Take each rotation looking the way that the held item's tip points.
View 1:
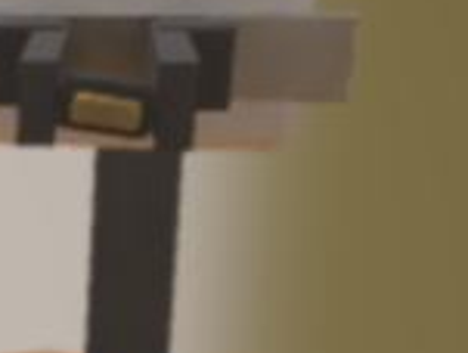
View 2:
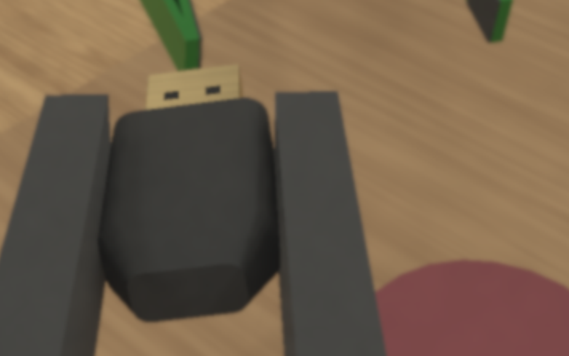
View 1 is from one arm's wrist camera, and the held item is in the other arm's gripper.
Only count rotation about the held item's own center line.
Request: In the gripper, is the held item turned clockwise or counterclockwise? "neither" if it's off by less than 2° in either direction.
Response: counterclockwise

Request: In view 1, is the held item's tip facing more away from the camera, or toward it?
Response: toward
